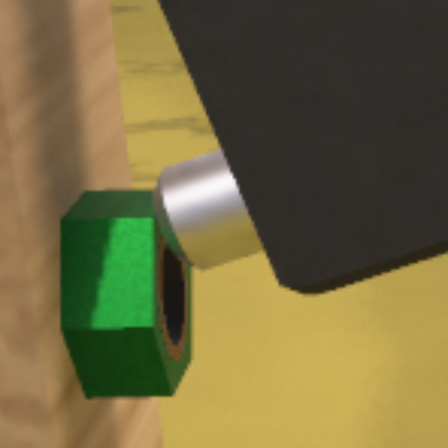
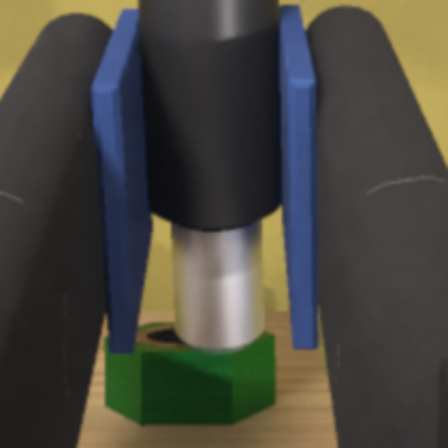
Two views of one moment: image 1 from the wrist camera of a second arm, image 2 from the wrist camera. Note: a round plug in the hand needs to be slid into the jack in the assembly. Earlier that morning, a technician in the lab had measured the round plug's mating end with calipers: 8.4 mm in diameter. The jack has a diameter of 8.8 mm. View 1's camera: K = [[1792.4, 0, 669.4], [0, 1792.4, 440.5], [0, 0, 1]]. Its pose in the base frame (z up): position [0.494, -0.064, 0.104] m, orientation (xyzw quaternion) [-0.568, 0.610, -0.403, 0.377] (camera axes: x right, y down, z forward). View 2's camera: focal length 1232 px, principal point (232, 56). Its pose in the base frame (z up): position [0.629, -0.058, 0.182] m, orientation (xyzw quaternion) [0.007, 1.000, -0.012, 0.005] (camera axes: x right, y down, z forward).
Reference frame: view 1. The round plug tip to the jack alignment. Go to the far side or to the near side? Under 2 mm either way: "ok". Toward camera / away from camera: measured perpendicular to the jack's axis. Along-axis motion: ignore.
far side

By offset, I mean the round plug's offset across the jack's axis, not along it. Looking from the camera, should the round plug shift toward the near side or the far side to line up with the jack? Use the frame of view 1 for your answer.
Far side

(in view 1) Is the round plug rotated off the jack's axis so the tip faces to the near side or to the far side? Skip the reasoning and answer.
far side

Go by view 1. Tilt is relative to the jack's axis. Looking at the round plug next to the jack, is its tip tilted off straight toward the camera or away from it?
Its tip is tilted off away from the camera.

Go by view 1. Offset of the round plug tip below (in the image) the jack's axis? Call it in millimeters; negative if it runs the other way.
-5

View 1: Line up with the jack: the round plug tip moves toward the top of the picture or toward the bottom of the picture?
down
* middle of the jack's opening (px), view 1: (173, 291)
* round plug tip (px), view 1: (169, 224)
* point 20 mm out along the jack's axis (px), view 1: (421, 286)
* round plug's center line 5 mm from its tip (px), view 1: (229, 204)
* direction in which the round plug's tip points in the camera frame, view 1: [-0.95, 0.31, 0.04]
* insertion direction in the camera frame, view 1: [-1.00, 0.03, -0.06]
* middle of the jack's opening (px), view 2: (189, 335)
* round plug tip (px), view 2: (220, 338)
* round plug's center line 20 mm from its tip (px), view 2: (213, 138)
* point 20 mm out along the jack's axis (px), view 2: (186, 135)
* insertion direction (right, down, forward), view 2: [0.01, 1.00, -0.03]
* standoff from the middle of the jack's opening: 1 mm
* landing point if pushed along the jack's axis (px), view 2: (220, 349)
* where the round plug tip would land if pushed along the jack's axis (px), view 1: (156, 224)
